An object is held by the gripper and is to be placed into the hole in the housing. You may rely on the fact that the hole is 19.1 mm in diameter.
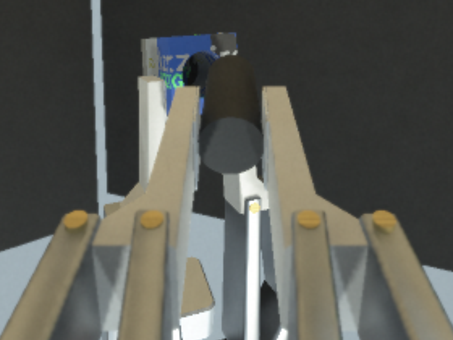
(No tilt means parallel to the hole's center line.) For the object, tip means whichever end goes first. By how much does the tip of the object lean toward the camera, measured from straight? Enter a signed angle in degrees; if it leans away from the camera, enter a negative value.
-15°
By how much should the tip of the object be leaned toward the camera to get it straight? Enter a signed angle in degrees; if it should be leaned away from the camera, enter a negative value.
15°
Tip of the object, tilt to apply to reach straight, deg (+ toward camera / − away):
15°
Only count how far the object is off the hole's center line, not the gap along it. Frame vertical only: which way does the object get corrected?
Toward the bottom
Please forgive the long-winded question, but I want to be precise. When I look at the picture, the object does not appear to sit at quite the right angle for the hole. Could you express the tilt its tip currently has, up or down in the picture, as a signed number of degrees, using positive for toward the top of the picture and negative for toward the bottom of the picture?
+29°
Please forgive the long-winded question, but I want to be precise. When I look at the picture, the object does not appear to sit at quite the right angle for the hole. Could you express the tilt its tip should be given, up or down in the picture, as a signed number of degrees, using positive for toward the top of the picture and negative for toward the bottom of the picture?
-29°
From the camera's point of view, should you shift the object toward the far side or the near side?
The near side
